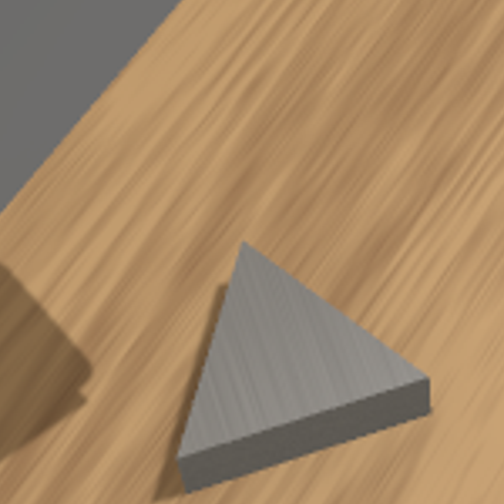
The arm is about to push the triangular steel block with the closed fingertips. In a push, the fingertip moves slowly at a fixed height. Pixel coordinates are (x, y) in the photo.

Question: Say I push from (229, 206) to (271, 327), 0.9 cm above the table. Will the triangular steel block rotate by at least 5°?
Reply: No
